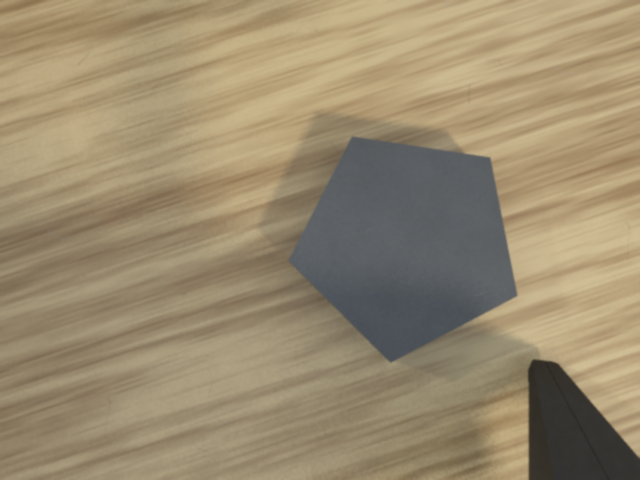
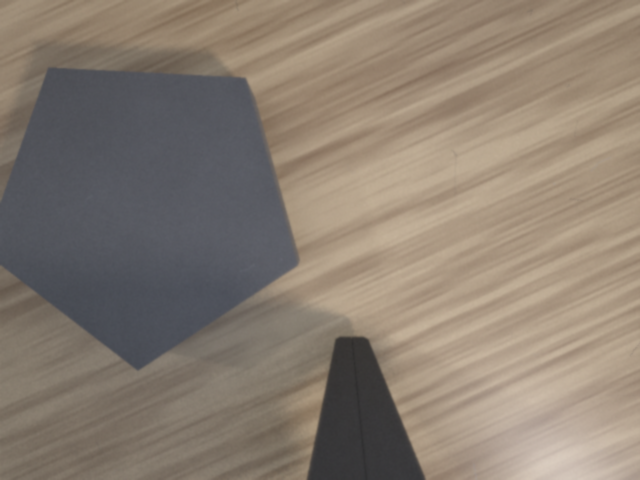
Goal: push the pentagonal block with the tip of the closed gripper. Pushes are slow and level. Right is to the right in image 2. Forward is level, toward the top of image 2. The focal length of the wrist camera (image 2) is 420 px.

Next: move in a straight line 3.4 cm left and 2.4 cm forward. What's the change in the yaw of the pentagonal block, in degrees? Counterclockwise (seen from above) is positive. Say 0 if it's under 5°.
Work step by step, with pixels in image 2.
The push goes from (351, 340) to (219, 248).
In image 2, it goes mostly left.
The center of mass is at (155, 209). Projected to the push's height, it's at (160, 209).
The push's line passes through the center of mass.
Pushing left, through the center of mass, slides it with almost no turn.
Answer: 0

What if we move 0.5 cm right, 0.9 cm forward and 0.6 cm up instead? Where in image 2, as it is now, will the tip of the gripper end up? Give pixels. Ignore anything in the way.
(375, 308)
